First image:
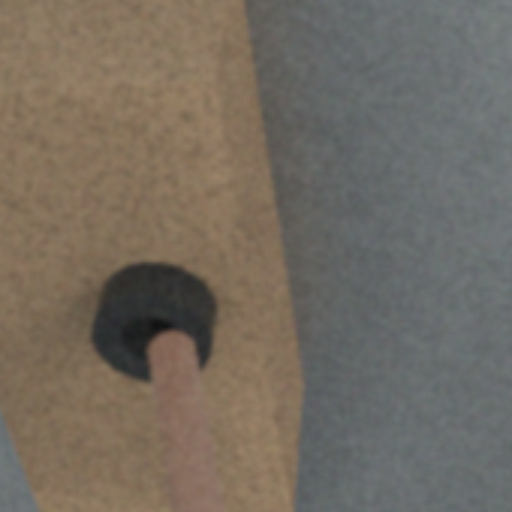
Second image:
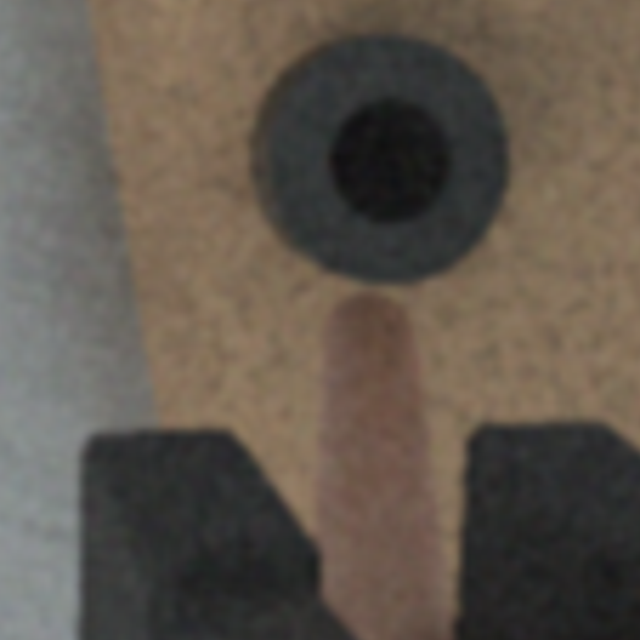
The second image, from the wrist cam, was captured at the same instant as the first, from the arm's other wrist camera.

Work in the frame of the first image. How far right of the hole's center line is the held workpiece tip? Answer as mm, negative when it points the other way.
3.3
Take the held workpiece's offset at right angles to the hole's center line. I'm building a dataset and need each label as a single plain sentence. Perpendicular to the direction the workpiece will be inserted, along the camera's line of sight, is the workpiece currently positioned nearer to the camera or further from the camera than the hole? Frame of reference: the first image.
It is positioned nearer to the camera.
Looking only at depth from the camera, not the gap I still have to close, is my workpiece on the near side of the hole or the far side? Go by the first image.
It's on the near side.
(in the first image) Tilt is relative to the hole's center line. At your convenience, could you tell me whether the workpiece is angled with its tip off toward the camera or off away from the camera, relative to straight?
Away
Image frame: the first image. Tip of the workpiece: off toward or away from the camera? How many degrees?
Away, 7°
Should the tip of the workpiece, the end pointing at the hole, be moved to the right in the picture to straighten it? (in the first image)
Yes
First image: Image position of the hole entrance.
(151, 340)
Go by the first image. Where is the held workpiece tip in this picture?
(171, 350)
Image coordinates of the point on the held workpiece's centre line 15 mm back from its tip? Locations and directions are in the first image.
(182, 419)
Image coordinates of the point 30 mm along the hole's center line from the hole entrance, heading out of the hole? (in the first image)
(123, 483)
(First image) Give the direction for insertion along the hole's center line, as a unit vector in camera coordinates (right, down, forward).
[0.06, -0.66, 0.74]
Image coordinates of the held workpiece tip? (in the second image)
(368, 338)
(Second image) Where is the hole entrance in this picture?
(390, 161)
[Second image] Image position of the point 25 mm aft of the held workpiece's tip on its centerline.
(372, 417)
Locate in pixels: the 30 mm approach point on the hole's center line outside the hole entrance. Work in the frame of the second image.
(501, 182)
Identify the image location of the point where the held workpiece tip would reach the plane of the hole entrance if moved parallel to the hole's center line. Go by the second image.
(326, 317)
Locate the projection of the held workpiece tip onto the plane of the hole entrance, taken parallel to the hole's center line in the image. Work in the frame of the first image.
(183, 285)
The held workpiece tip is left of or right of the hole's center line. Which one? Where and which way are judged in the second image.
Left
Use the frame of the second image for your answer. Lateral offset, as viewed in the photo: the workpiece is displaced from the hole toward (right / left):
Left
